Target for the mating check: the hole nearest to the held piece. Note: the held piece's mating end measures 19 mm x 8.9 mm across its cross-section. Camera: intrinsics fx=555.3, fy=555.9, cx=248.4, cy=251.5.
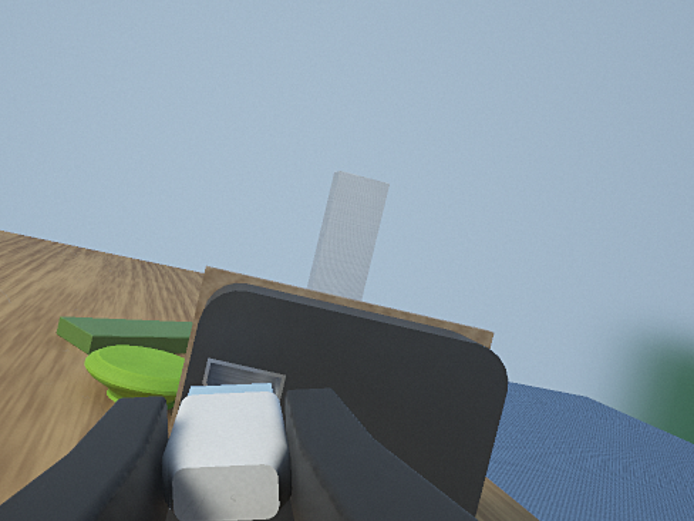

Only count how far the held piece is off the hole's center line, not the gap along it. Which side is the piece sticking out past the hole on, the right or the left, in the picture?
left
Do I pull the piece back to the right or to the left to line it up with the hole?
right
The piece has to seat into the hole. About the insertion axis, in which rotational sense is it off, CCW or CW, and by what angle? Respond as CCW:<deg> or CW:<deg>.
CCW:16
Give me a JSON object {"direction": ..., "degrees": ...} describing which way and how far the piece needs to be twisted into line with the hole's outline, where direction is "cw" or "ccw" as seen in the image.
{"direction": "cw", "degrees": 16}
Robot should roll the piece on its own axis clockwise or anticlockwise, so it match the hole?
clockwise
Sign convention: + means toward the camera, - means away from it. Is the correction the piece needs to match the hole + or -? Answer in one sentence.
The correction is -.
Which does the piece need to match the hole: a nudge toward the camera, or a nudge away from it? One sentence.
It needs a nudge away from the camera.
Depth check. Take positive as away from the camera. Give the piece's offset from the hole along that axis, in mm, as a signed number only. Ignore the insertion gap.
-0.8
